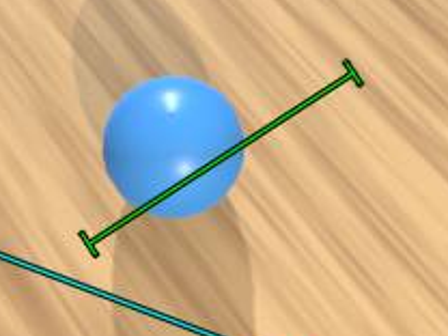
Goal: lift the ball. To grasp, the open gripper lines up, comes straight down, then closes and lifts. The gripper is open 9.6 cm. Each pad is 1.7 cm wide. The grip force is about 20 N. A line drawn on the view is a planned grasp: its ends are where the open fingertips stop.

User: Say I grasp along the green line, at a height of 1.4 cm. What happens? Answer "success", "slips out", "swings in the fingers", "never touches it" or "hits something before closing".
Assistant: success
